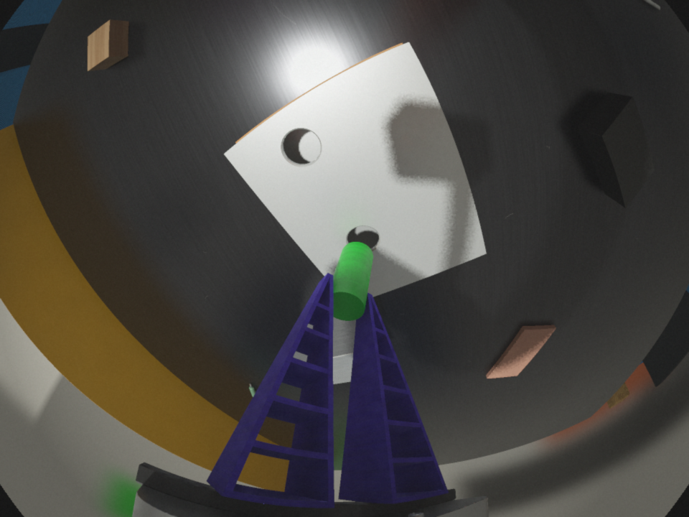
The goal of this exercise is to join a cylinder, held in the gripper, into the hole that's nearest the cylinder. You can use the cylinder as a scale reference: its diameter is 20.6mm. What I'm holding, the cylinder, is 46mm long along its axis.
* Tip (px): [357, 255]
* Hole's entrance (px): [363, 240]
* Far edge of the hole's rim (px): [363, 252]
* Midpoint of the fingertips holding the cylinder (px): [346, 288]
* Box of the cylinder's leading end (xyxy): [341, 241, 373, 268]
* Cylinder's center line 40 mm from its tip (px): [346, 298]
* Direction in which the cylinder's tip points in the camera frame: [0.18, -0.56, 0.81]
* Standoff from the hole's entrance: 8.1 mm
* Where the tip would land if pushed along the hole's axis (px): [357, 247]
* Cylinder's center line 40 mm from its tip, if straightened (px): [357, 304]
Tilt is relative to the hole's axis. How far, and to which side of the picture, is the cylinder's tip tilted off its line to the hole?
8° to the right
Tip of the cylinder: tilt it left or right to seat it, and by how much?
Left by 8°
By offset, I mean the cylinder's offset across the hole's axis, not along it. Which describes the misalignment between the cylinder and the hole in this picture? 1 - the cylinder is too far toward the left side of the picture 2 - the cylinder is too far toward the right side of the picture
1
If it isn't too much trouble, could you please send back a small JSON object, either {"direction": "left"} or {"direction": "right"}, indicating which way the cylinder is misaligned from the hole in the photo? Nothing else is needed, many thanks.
{"direction": "left"}
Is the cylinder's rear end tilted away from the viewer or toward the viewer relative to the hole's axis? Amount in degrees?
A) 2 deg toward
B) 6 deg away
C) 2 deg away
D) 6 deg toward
D
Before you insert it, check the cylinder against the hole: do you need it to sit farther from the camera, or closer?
Closer
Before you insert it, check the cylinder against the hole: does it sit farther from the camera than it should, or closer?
Farther
